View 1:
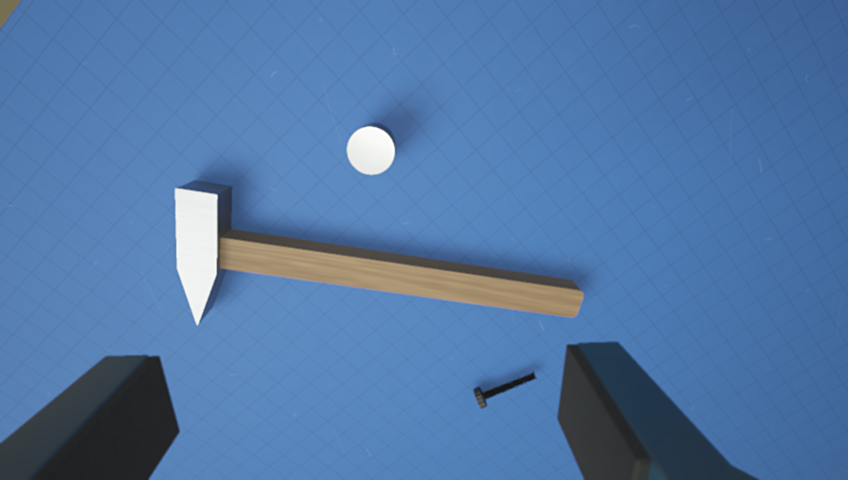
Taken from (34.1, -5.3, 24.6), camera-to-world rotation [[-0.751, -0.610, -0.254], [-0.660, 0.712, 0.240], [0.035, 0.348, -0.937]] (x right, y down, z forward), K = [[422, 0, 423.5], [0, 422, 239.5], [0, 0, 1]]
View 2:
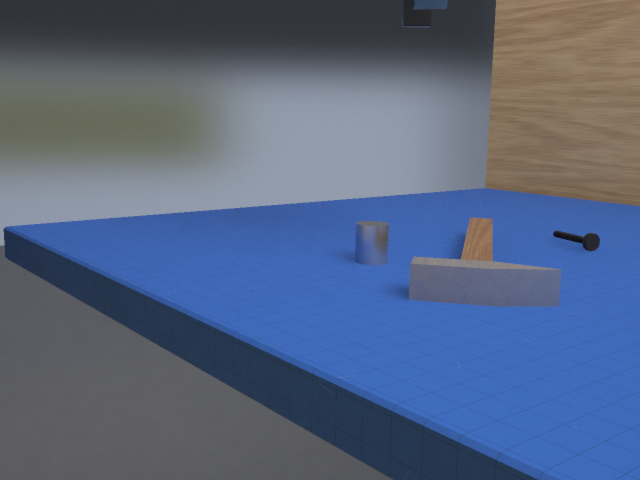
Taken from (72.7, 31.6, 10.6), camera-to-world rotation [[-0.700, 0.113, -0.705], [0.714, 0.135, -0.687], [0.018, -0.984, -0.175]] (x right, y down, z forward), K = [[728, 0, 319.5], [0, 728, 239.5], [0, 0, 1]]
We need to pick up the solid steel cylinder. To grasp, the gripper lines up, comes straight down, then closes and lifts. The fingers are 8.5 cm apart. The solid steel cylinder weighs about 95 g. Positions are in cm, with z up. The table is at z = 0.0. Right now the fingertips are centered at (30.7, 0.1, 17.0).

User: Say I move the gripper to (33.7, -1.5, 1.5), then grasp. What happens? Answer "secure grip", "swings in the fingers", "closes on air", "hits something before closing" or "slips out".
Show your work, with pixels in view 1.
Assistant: Open fingertips: (289, 147) and (448, 145)
Their height above the table: 1.5 cm
Way in: clear.
The fingers overlap it by 1.3 cm from their tips.
Width at the pads: 2.3 cm
Once gripped, the pads press on it head-on.
Weight: about 95 g
Center of mass: (372, 147), 0.1 cm horizontally from the middle of where it's gripped
The pads can hold that.
Answer: secure grip
